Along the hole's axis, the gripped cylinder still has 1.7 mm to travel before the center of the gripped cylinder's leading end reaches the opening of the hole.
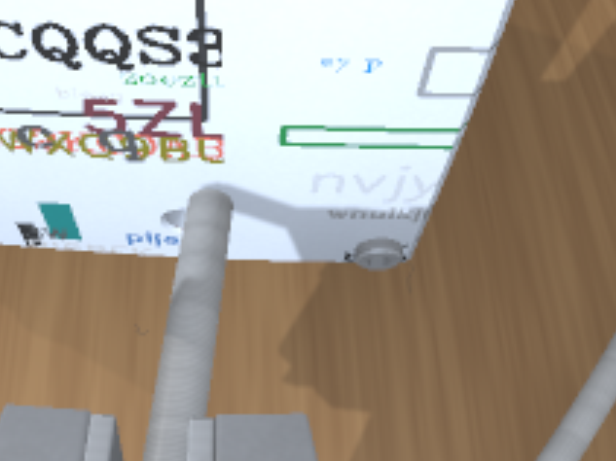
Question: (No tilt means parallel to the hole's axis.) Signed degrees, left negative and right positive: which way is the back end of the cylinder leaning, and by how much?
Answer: -4°

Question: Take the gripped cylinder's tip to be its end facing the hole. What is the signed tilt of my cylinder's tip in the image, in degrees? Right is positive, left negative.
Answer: 4°
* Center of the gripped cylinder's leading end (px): (210, 203)
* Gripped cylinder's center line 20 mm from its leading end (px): (187, 355)
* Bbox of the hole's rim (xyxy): [163, 211, 209, 232]

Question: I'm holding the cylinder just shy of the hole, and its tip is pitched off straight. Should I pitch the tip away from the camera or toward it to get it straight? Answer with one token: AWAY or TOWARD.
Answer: TOWARD
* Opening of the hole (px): (186, 222)
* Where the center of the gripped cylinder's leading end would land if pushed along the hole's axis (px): (211, 190)
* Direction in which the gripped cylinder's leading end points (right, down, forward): [0.09, -0.61, 0.79]

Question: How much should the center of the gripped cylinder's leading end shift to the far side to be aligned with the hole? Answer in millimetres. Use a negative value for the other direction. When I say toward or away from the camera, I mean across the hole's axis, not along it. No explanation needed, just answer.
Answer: 8.4

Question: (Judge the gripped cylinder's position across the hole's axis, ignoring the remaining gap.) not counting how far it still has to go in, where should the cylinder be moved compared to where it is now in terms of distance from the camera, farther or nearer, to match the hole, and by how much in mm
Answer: farther, 8.4 mm
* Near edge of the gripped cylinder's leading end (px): (212, 189)

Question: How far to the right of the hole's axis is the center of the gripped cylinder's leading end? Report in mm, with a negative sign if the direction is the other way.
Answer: 2.7
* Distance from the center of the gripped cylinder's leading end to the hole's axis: 8.8 mm
